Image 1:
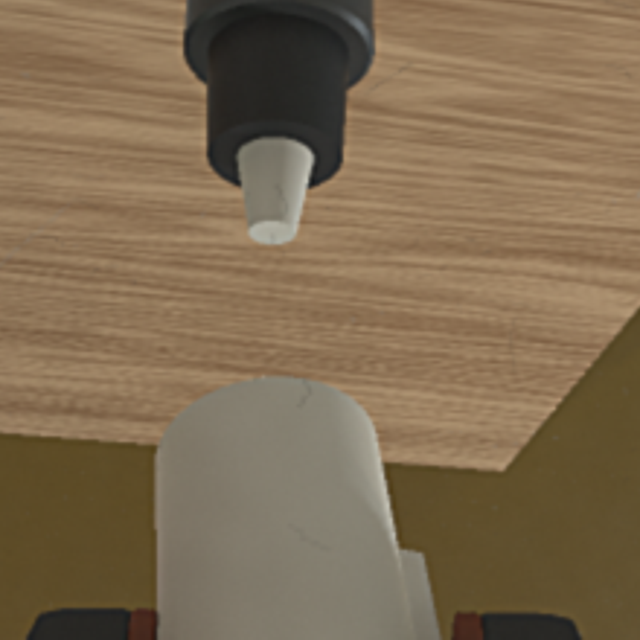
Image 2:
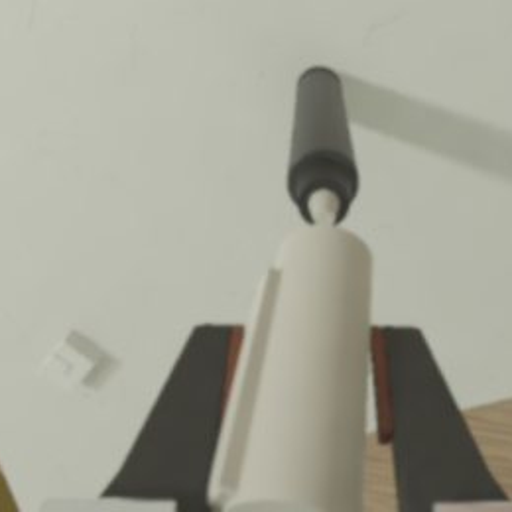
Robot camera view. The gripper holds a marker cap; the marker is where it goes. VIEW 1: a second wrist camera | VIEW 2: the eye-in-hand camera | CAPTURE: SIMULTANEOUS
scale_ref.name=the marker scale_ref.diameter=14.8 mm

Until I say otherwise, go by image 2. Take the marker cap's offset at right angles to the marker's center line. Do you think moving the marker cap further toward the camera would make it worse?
Yes
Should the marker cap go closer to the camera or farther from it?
Farther
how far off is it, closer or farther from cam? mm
closer, 2 mm
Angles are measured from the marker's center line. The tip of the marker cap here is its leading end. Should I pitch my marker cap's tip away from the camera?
Yes.
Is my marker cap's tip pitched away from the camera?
No.
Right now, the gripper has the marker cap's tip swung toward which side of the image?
Right
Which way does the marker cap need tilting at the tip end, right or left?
Left
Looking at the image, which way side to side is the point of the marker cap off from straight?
Right
